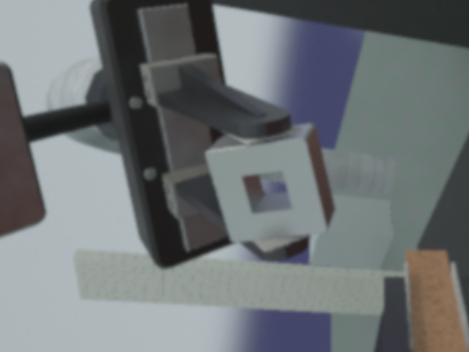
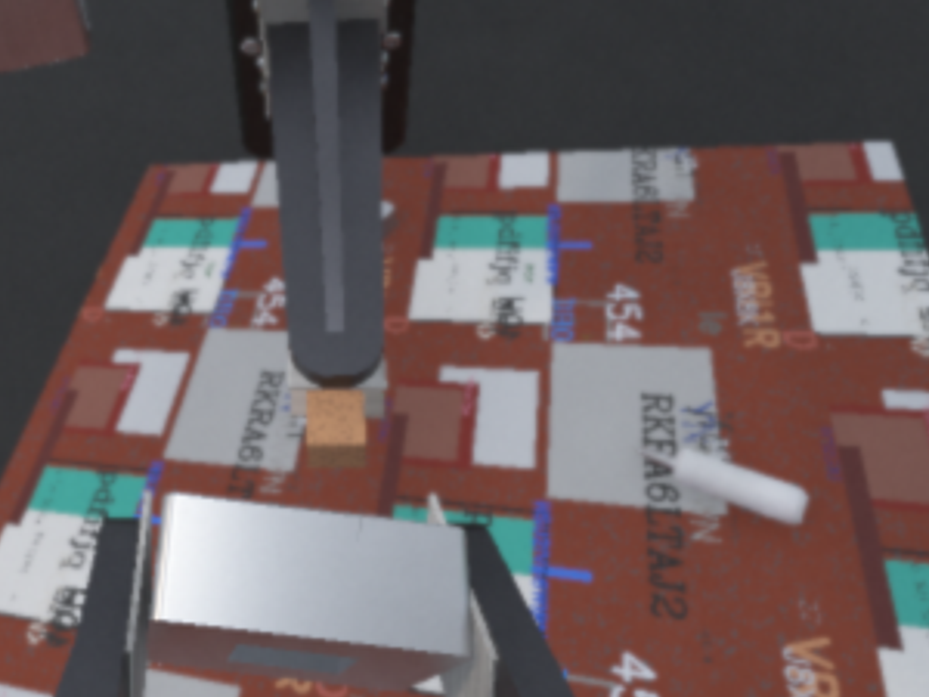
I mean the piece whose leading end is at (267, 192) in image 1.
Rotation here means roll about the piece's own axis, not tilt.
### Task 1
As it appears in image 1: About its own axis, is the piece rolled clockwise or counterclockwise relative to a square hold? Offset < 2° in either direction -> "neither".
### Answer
counterclockwise
